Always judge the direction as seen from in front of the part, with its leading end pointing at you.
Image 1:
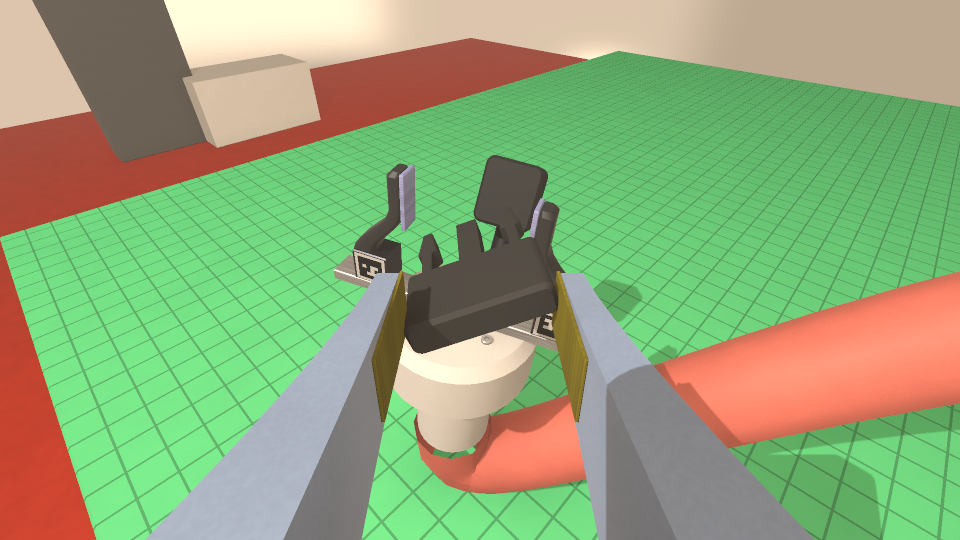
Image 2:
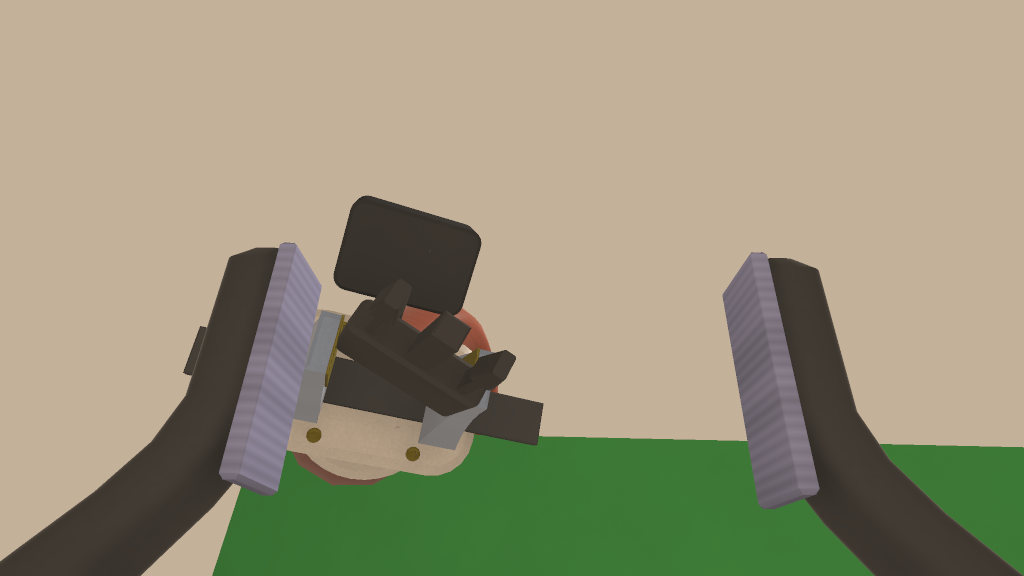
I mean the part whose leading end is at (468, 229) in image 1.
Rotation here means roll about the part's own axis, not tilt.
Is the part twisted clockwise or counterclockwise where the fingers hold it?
clockwise
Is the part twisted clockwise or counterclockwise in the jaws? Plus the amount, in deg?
19° clockwise
